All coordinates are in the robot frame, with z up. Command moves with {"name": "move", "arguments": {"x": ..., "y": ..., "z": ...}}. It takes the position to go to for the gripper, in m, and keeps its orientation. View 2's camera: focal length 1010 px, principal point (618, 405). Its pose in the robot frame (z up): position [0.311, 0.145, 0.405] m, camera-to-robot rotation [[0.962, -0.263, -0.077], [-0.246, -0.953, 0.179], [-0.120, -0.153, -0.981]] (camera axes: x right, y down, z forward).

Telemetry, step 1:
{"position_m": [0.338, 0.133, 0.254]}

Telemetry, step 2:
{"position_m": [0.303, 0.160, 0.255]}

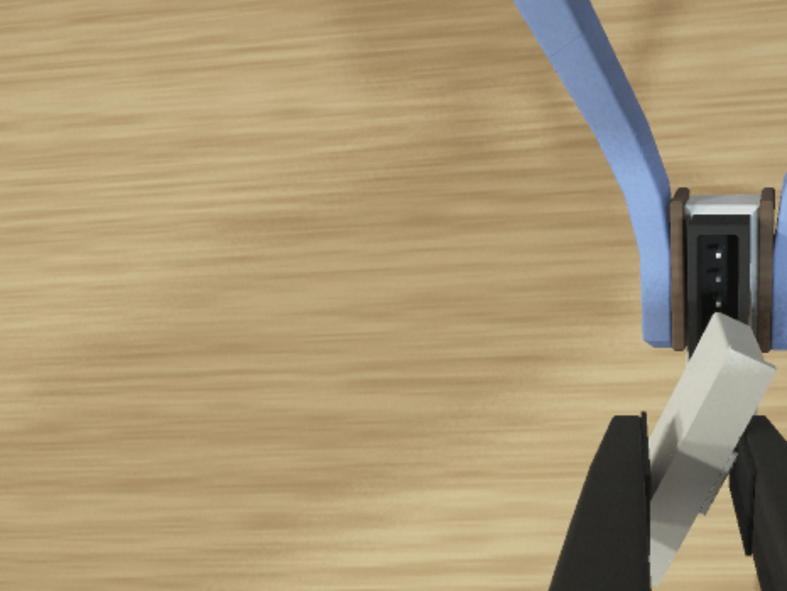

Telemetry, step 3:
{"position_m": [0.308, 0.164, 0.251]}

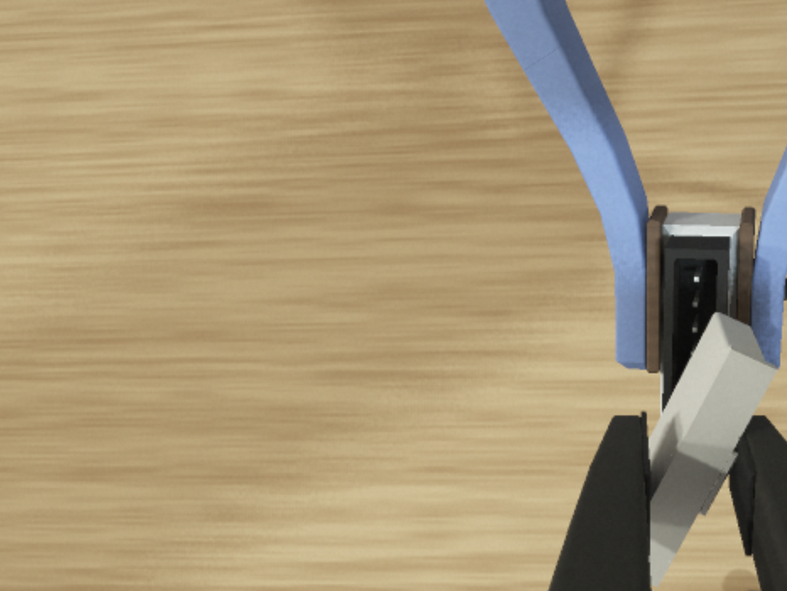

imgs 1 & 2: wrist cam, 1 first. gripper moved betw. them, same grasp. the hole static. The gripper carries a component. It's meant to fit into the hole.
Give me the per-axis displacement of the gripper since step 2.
[0.005, 0.004, -0.004]

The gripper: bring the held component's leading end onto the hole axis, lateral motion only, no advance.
{"name": "move", "arguments": {"x": 0.311, "y": 0.170, "z": 0.255}}
